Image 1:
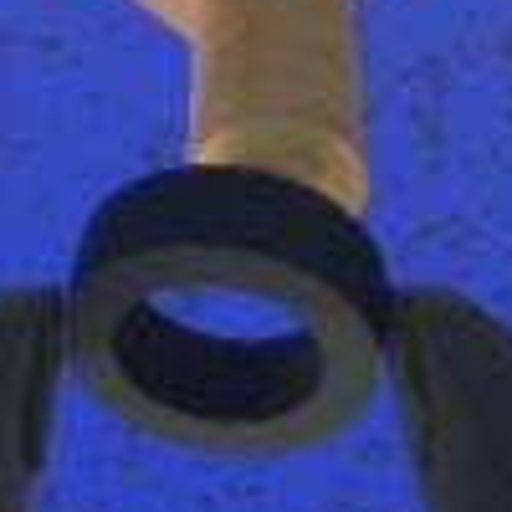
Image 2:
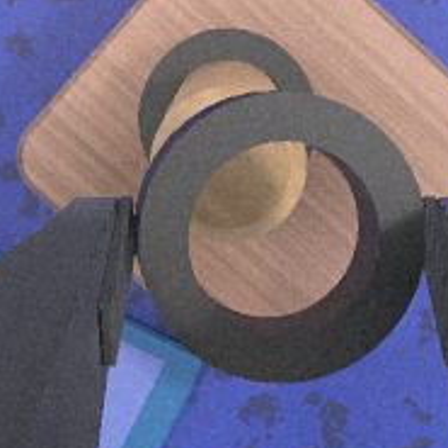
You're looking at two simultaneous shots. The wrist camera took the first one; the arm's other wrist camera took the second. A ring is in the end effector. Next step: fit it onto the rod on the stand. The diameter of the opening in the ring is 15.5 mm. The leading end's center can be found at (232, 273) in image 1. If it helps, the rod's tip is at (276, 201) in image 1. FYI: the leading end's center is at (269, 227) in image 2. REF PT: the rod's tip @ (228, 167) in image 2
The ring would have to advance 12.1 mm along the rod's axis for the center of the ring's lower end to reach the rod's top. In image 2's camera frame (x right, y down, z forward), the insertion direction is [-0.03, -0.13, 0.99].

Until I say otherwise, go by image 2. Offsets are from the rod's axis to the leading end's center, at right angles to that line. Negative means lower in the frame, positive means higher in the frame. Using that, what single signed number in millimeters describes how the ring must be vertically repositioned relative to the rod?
+4 mm

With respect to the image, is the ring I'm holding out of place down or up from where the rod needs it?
down

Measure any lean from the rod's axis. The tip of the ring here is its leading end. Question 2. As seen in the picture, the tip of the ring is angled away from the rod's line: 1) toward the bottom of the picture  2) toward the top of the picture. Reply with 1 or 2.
1

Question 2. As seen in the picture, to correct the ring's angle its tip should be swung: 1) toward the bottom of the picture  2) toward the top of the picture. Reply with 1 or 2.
2

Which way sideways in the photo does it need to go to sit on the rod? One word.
left

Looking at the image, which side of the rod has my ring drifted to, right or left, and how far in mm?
Right, 4 mm
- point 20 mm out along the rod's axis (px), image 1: (278, 385)
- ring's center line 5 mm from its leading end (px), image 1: (223, 324)
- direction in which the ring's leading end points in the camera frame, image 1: [0.14, -0.73, 0.67]
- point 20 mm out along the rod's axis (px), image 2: (228, 200)
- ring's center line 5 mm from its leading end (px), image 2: (278, 234)
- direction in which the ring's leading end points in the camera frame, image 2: [-0.14, -0.07, 0.99]
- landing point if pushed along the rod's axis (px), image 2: (265, 204)
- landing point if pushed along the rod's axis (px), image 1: (234, 168)

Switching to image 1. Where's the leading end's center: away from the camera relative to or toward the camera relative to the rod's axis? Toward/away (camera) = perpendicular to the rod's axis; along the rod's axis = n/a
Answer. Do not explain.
toward

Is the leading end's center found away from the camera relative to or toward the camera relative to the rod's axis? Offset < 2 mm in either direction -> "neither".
toward

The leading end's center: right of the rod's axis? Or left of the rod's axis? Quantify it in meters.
left, 0.003 m
